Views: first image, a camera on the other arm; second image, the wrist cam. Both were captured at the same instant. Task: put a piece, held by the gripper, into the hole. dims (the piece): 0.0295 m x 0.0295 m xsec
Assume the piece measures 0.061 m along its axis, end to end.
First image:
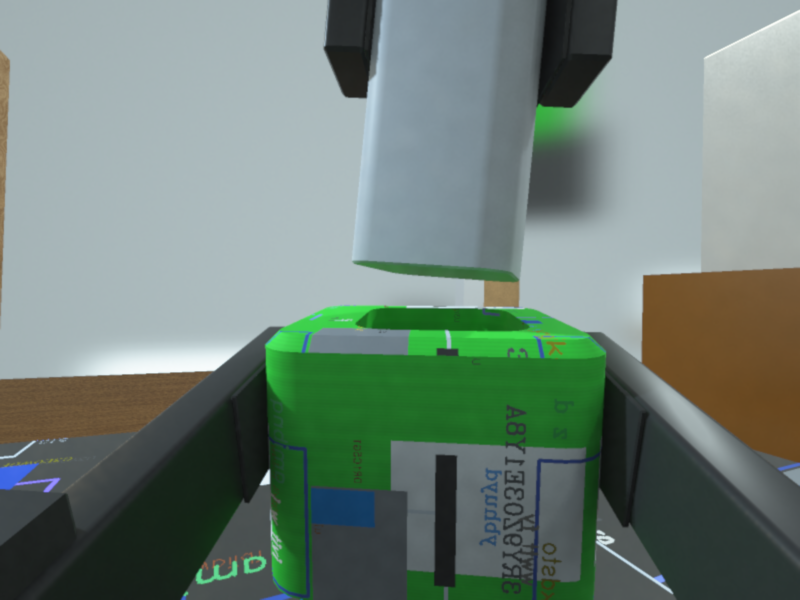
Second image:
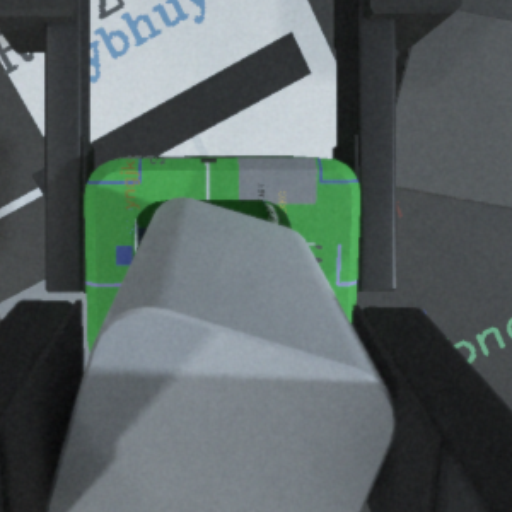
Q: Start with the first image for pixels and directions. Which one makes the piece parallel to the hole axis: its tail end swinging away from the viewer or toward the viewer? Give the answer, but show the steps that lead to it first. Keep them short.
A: If it were straight, the piece would be seen about 88° from end-on
It's seen about 94° from end-on
Its tail end leans 94 - 88 = 6° away from the viewer, so its tip points toward the viewer
Answer: toward
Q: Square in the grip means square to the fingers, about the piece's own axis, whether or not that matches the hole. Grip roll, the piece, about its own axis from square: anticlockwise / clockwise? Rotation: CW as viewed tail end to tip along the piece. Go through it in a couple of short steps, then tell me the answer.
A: Across its tip, its midline runs from (373, 268) to (516, 278)
Square in the fingers, that would run from (368, 267) to (514, 280)
So it's rolled about 17° clockwise
Answer: clockwise
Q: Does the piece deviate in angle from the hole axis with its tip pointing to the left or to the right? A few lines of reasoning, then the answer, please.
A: Tip at (440, 273)
50 mm back along its center line: (463, 26)
If it were straight, that would be at (442, 10)
The difference has a component of 21.6 px to the right
At about 5.18 px/mm, that's 21.6 / 5.18 = 4.2 mm
Its tail end leans asin(4.2 / 50) = 5° that way, so its tip points to the left
Answer: left
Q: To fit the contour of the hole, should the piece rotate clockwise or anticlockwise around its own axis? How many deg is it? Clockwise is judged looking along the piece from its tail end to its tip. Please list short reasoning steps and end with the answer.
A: Across its tip, its midline runs from (373, 268) to (516, 278)
Matched to the hole, that would run from (368, 267) to (514, 280)
So it's rolled about 17° clockwise
Answer: anticlockwise, 17°
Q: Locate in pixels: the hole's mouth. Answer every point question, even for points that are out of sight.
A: (439, 316)
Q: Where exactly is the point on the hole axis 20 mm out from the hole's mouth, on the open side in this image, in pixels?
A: (440, 217)
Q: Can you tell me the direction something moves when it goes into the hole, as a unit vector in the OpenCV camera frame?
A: [0.00, 1.00, 0.09]
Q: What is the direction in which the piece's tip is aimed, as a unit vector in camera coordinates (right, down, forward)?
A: [-0.09, 1.00, 0.00]
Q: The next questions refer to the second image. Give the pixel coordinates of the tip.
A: (215, 287)
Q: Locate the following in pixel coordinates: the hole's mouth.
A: (211, 278)
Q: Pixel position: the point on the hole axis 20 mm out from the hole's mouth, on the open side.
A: (221, 302)
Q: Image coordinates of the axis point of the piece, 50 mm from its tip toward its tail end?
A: (213, 421)
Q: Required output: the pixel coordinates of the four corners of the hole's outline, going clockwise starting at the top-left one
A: (131, 200), (293, 199), (289, 354), (133, 355)
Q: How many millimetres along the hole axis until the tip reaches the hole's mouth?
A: 8.9 mm
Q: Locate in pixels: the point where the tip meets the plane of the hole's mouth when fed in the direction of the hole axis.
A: (211, 278)
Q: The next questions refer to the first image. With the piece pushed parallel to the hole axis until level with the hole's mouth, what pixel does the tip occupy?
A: (439, 317)
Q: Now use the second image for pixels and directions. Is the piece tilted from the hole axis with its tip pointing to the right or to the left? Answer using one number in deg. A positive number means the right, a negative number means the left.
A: 5
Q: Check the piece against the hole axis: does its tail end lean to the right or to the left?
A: left
